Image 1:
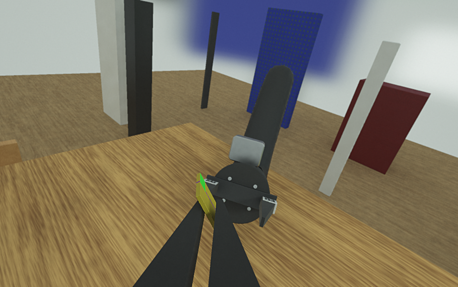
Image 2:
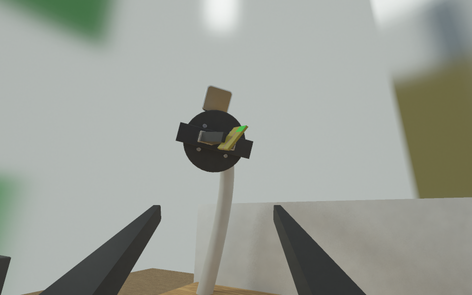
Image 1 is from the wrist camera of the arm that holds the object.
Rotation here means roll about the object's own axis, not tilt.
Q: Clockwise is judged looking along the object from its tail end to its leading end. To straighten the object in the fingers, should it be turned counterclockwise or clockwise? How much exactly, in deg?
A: Clockwise, 26°
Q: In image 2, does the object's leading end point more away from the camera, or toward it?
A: Toward
